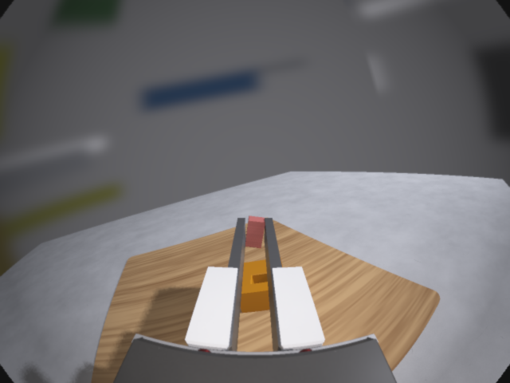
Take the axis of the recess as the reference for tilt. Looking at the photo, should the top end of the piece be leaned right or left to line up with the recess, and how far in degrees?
Left, 17.2°

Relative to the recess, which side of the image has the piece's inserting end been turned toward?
Left

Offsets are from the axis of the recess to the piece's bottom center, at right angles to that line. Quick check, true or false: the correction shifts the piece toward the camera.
True

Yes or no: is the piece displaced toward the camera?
No

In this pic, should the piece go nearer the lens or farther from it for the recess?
Nearer
